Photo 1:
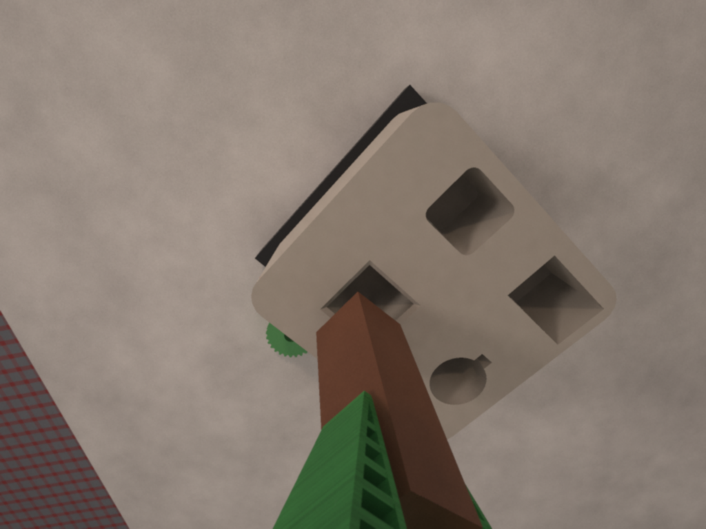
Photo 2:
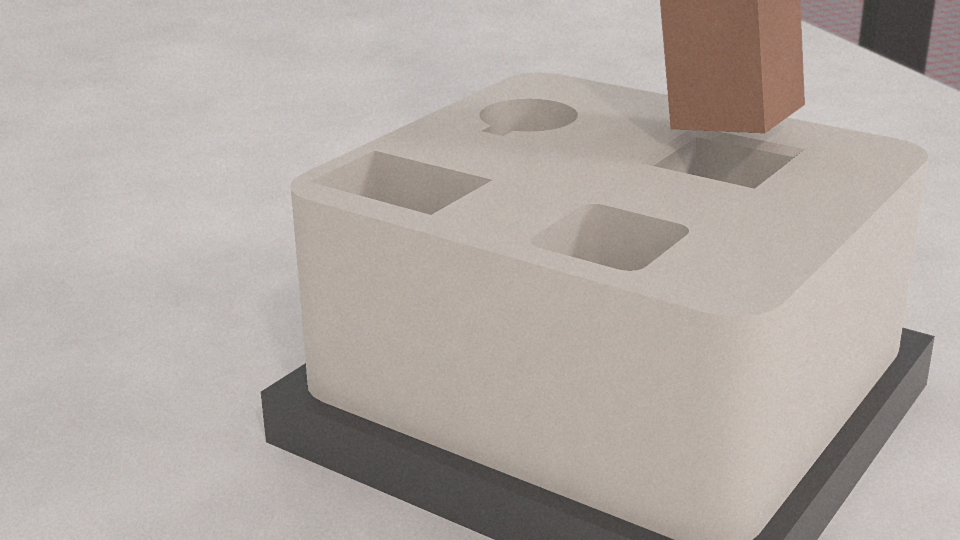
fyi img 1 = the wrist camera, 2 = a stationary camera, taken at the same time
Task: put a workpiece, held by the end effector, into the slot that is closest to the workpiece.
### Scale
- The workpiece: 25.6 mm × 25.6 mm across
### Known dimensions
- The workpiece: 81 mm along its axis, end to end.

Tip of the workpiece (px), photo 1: (358, 328)
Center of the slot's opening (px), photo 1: (370, 307)
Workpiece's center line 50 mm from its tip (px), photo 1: (380, 425)
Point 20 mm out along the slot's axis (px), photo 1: (373, 330)
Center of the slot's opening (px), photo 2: (722, 155)
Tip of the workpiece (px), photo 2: (738, 117)
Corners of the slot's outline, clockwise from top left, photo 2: (648, 161), (697, 130), (794, 149), (750, 184)
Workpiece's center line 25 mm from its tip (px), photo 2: (732, 20)
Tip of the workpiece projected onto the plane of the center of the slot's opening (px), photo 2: (735, 146)
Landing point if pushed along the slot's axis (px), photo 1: (358, 318)

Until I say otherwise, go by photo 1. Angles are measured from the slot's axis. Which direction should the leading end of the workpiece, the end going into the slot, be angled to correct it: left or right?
right

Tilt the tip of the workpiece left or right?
Right

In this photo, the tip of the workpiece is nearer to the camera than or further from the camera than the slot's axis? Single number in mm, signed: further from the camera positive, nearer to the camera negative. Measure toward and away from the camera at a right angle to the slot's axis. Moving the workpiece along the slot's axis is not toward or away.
5.1

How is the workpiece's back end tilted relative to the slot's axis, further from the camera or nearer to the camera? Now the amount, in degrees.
Further, 7°

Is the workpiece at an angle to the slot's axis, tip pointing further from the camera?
No

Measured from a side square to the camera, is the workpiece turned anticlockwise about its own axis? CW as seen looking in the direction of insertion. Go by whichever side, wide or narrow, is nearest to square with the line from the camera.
Yes
